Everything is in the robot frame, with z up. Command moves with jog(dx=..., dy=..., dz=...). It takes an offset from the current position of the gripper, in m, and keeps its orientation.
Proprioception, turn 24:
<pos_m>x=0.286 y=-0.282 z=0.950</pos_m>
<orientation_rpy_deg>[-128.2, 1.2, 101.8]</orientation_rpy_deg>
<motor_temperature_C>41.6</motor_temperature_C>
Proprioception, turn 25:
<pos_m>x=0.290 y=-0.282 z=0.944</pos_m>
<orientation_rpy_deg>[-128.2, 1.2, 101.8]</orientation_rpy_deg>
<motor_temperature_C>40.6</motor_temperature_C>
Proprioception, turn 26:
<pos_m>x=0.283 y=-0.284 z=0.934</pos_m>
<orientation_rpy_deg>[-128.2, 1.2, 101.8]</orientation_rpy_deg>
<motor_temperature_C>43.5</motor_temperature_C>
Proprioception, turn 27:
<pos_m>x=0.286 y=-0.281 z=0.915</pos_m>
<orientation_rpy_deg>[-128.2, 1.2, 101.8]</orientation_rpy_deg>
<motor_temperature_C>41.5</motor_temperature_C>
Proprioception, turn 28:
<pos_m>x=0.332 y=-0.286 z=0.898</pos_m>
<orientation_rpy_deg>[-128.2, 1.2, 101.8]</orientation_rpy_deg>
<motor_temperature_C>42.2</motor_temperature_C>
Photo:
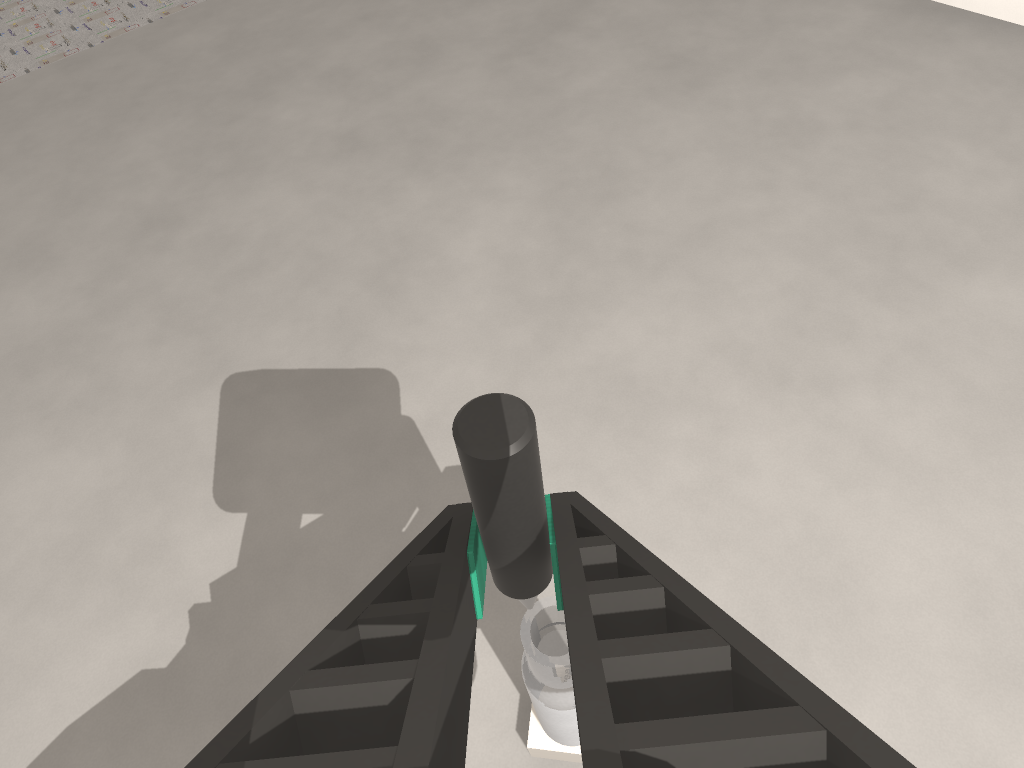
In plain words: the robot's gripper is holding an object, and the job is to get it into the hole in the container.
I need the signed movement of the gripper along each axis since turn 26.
x=0.049 y=-0.002 z=-0.036
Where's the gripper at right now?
x=0.332 y=-0.286 z=0.898
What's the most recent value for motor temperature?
42.2 C
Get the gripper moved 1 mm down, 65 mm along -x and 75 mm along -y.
jog(dx=-0.065, dy=-0.075, dz=-0.001)
